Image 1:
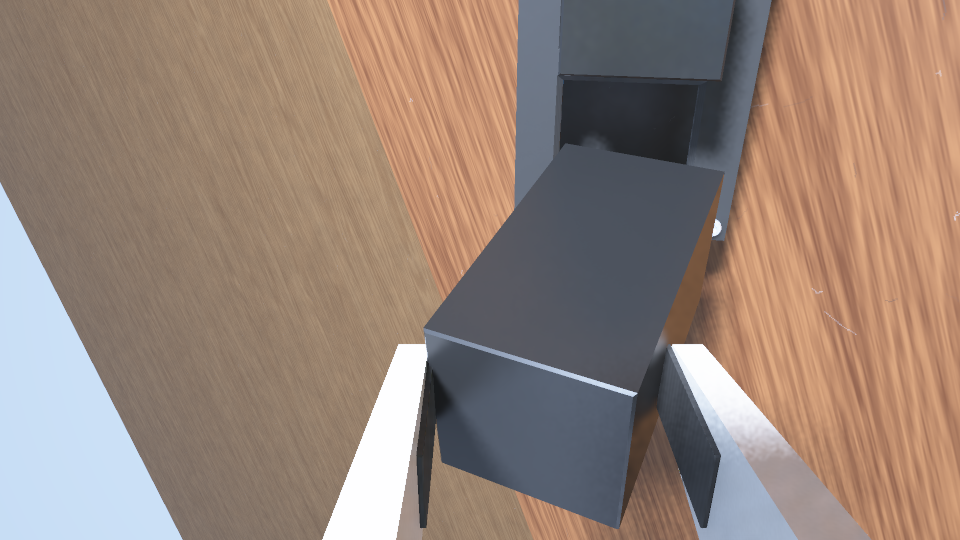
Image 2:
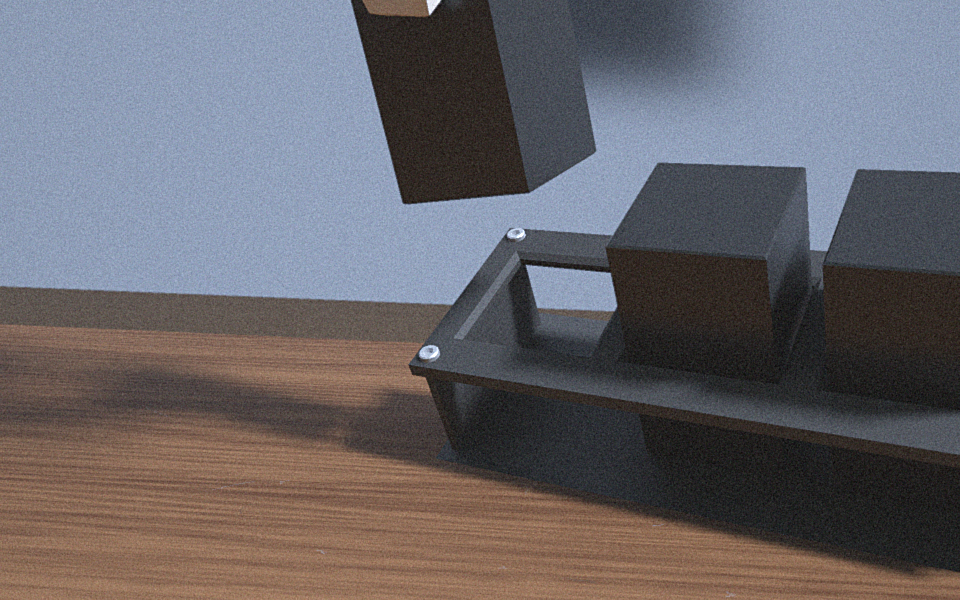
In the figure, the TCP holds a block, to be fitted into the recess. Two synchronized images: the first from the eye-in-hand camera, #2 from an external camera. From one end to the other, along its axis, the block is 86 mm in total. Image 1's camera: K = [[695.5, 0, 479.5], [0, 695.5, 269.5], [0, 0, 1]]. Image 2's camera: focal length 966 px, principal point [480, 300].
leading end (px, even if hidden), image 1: [635, 222]
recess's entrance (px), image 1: [623, 148]
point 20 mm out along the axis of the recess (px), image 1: [624, 169]
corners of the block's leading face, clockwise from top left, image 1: [568, 144], [722, 172], [698, 295], [564, 263]
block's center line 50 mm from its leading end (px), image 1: [579, 327]
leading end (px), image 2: [501, 178]
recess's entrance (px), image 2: [550, 299]
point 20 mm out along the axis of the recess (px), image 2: [538, 252]
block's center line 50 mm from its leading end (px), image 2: [465, 15]
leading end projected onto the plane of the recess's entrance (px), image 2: [535, 304]
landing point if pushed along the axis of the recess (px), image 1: [631, 159]

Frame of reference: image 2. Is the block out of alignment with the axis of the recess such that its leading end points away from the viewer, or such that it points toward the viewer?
toward

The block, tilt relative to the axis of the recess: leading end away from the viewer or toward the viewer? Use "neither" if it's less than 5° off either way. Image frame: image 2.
toward

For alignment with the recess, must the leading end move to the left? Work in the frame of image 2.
no

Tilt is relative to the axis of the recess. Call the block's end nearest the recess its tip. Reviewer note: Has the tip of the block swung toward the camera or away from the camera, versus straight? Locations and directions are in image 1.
The tip has swung 6° toward the camera.

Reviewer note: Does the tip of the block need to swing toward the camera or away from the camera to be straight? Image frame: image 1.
The tip needs to swing 6° away from the camera.

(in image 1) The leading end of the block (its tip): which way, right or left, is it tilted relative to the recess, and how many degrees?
Right, 17°
